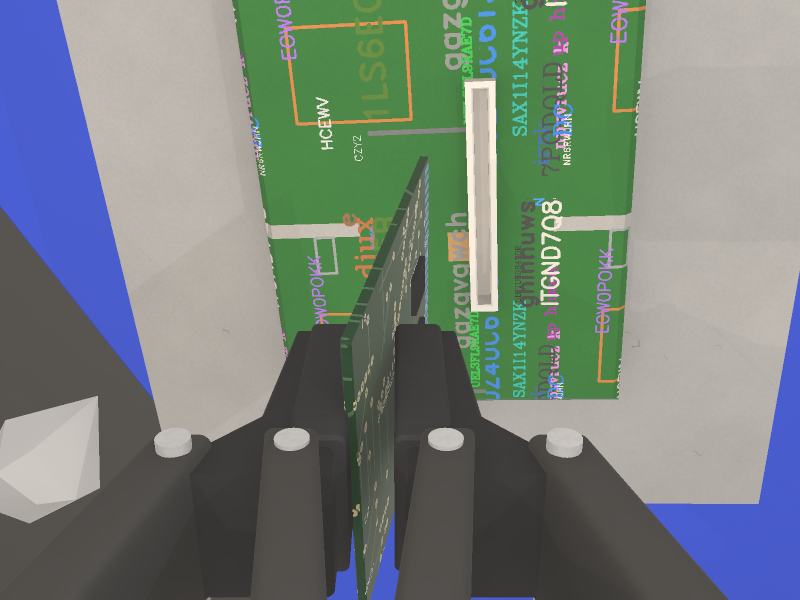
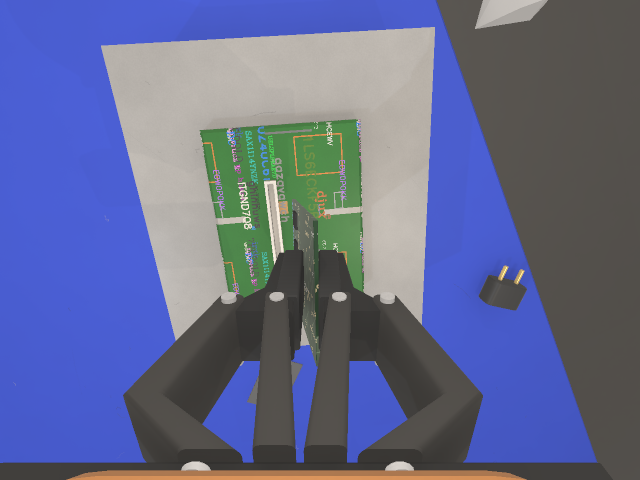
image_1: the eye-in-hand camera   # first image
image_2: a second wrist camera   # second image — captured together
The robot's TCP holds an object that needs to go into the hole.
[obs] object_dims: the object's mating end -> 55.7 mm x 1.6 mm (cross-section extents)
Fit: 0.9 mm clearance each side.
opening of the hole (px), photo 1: (482, 204)
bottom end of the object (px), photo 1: (424, 280)
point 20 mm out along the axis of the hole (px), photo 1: (482, 236)
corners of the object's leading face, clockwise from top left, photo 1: (420, 159), (428, 160), (427, 382), (420, 382)
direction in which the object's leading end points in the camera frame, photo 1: [0.20, -0.55, 0.81]
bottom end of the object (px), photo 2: (295, 252)
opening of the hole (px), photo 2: (275, 228)
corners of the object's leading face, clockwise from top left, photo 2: (292, 200), (295, 200), (298, 299), (295, 300)
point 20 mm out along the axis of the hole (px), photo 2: (274, 239)
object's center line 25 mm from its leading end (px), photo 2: (302, 267)
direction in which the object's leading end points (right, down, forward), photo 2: [-0.20, -0.24, 0.95]
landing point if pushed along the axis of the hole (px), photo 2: (294, 227)
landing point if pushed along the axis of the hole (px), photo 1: (433, 205)

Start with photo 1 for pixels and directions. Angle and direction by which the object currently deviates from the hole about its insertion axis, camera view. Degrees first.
3.6° clockwise

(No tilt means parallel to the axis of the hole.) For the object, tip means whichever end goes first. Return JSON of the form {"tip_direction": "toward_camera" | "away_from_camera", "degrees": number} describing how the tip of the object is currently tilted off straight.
{"tip_direction": "toward_camera", "degrees": 5.9}

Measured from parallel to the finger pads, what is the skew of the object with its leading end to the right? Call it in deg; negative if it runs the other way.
11.4

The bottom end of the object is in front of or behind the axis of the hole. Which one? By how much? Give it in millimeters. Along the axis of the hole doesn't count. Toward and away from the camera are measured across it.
0.8 mm behind

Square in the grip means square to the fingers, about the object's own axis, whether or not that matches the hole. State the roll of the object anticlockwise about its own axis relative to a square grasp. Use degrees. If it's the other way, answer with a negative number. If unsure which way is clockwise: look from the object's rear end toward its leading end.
1.0
